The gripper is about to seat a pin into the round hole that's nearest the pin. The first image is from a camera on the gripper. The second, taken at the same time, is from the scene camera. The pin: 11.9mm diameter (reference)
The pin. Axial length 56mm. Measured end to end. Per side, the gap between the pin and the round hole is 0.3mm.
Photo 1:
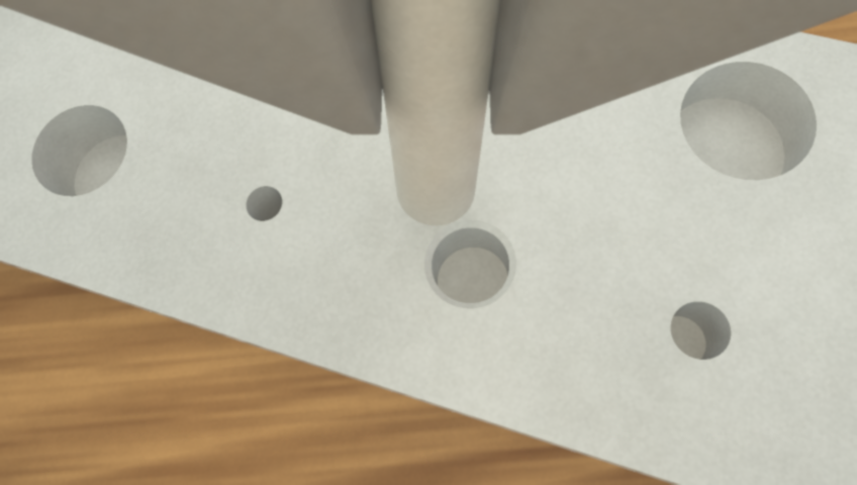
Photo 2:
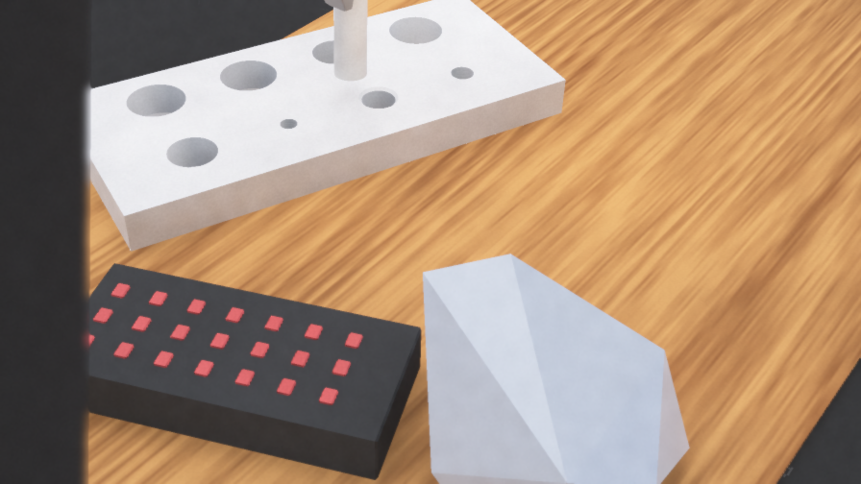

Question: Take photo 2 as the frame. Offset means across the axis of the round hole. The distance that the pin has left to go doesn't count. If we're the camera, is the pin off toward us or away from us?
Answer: away from us
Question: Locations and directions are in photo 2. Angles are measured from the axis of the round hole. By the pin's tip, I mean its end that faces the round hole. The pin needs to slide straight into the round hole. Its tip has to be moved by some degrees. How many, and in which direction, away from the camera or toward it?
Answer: 6 degrees, away from the camera.
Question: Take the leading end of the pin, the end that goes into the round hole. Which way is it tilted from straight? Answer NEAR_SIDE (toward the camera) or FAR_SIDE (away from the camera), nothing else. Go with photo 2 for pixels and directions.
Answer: NEAR_SIDE
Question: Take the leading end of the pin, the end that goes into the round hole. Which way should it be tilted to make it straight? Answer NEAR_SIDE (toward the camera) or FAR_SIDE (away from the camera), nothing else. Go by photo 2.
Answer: FAR_SIDE
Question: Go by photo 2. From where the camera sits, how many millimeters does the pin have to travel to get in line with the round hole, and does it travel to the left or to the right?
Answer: 10 mm, to the right
